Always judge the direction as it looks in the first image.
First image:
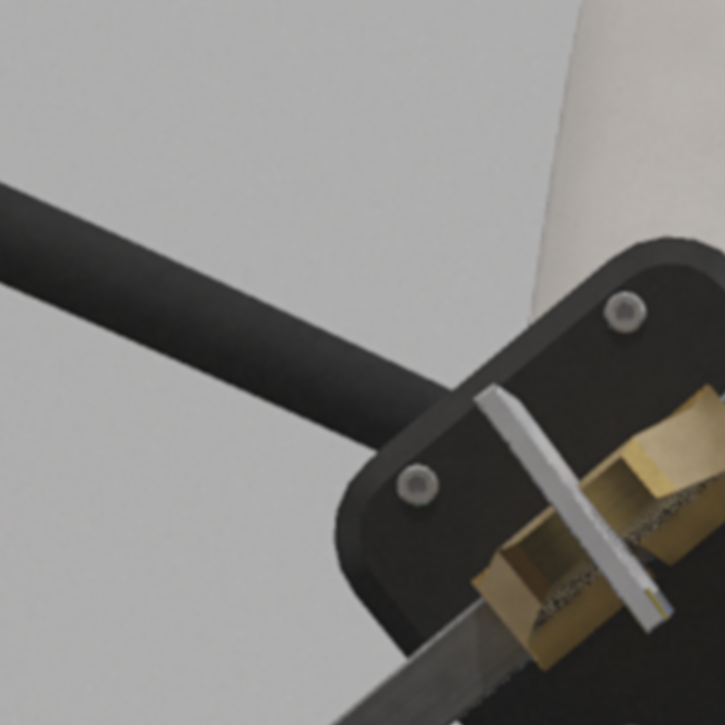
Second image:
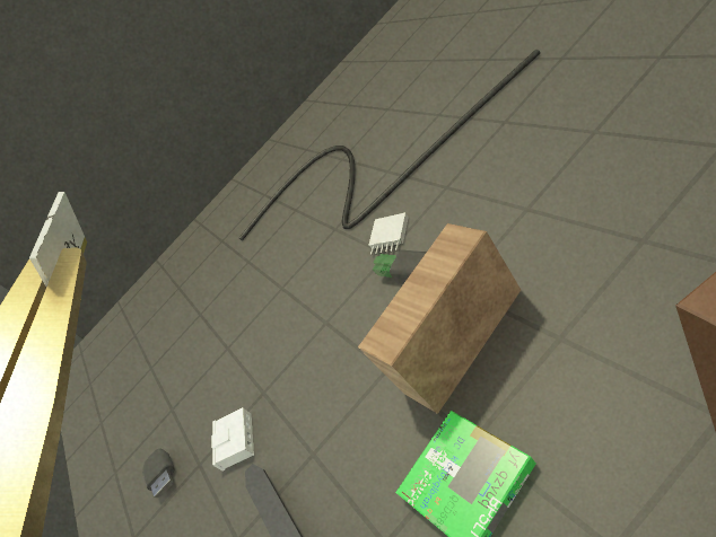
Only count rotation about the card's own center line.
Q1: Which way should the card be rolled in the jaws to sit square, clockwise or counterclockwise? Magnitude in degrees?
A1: counterclockwise, 3 deg
